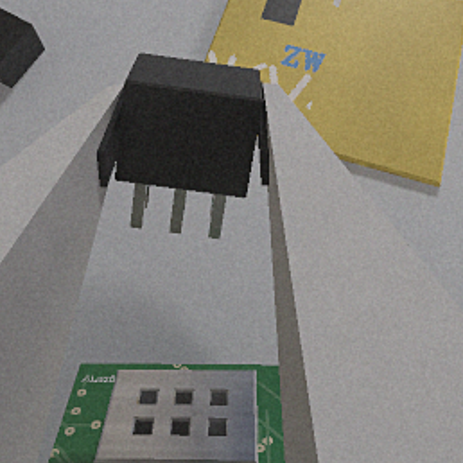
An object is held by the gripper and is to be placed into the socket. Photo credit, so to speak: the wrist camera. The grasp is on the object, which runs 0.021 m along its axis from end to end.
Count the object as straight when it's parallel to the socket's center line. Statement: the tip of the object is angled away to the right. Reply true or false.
false

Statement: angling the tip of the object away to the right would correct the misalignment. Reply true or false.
true

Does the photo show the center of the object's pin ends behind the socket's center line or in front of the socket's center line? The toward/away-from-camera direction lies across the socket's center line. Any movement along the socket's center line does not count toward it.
behind

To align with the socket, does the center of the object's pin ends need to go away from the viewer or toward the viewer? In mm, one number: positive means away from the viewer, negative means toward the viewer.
-4.1

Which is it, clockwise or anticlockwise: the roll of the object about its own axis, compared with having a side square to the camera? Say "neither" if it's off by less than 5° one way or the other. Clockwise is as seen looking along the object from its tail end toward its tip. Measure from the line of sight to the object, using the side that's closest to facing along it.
neither

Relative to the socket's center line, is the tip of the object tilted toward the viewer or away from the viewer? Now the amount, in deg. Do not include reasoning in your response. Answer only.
2° away

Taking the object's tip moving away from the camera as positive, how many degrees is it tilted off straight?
2°
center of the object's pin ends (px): (177, 219)
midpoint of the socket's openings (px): (181, 411)
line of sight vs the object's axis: 58°
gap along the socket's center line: 27.7 mm
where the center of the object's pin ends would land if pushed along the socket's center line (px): (184, 387)
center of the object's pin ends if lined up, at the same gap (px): (173, 236)
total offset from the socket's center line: 4.2 mm
